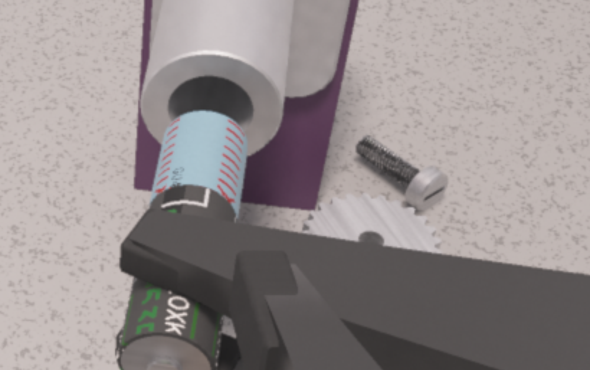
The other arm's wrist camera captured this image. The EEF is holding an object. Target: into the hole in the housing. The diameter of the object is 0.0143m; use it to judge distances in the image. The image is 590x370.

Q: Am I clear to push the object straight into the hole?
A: Yes. It's lined up and straight, so push it straight in.
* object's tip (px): [205, 142]
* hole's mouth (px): [210, 110]
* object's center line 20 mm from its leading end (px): [191, 222]
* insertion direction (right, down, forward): [0.22, -0.71, 0.67]
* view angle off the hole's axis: 39°
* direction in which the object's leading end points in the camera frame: [0.23, -0.71, 0.67]
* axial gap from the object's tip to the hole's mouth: 9 mm
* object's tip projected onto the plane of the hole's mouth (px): [210, 110]
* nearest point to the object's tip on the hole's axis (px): [204, 142]
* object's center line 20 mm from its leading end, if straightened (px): [192, 223]
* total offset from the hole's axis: 0 mm
